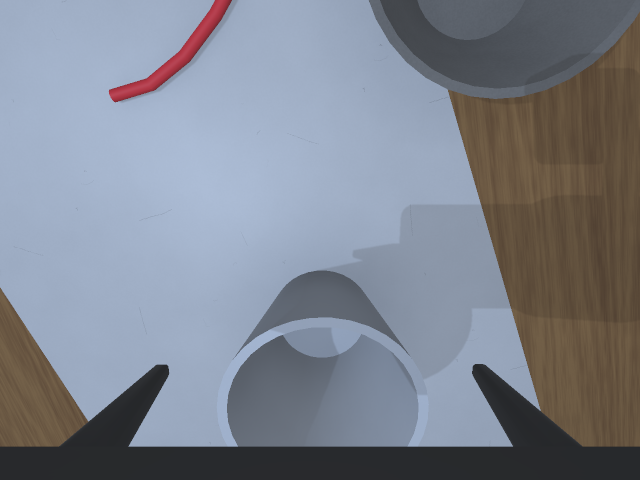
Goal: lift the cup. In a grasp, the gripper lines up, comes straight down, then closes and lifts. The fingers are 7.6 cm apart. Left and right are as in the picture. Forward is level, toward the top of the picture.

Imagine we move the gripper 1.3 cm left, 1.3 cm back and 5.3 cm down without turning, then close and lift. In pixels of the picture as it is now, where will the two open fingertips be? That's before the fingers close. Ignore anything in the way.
[189, 318] and [385, 318]

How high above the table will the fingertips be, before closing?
5.2 cm

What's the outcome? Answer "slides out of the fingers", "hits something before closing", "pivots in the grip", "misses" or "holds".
hits something before closing

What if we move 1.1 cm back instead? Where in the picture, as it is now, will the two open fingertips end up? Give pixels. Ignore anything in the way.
[173, 406] and [468, 405]

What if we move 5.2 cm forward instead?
[144, 158] and [497, 158]
